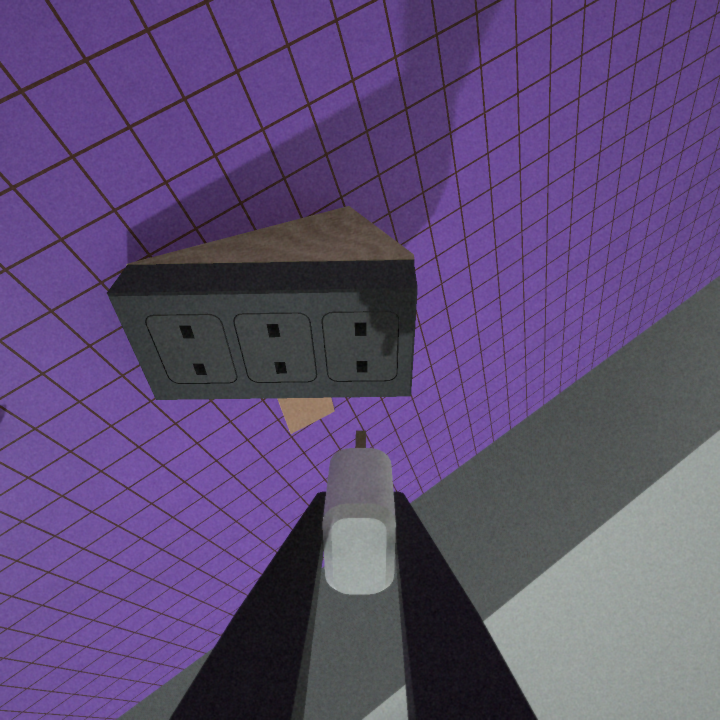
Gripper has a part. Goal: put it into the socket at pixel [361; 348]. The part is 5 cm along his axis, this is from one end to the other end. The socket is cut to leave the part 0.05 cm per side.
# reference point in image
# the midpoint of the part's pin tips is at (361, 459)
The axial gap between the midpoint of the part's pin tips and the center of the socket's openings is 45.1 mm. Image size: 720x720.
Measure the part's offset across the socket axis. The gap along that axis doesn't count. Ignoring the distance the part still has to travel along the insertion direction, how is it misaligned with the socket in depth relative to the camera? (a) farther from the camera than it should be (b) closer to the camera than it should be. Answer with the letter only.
a

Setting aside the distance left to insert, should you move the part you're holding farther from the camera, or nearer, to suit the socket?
Nearer

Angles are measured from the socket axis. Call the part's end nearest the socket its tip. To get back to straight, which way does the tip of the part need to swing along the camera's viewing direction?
Toward the camera

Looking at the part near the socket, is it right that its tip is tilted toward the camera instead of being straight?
No
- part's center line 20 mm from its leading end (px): (360, 493)
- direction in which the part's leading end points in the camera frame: [0.00, -0.41, 0.91]
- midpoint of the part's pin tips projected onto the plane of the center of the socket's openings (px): (362, 381)
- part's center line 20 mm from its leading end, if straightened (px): (360, 504)
